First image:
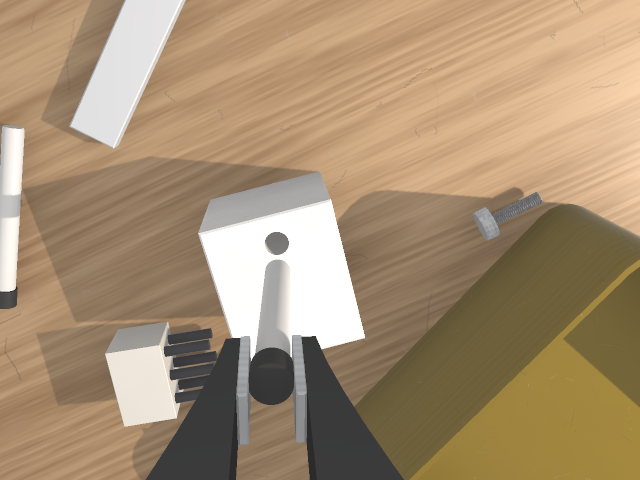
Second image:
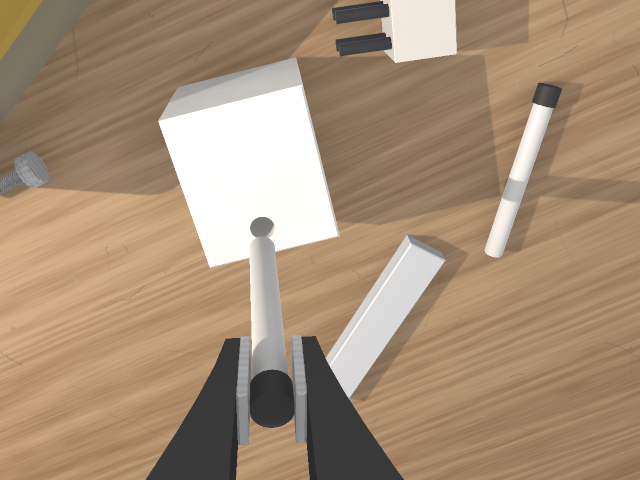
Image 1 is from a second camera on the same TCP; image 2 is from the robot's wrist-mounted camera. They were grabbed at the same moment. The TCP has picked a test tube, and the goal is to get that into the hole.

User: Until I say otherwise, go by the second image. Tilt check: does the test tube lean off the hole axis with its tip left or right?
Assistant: Left
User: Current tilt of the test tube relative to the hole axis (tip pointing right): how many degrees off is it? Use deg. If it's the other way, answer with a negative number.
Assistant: -2
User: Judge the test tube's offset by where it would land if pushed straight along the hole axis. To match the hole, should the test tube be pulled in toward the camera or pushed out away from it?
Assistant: Pushed out
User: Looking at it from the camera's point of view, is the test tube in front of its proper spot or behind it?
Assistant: front
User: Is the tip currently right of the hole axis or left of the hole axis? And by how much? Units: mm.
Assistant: 0.1 mm left
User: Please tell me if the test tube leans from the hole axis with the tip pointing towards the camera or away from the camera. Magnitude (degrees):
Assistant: 1° towards
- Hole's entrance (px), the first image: (276, 243)
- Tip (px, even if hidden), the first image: (277, 270)
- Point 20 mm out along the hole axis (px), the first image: (277, 260)
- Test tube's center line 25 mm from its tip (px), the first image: (276, 296)
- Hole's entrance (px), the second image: (262, 228)
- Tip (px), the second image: (262, 246)
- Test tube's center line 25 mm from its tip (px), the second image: (264, 284)
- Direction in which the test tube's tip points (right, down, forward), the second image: [-0.11, -0.45, 0.89]
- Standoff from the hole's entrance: 21.7 mm
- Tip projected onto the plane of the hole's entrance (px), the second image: (262, 220)
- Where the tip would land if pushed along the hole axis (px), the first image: (276, 251)
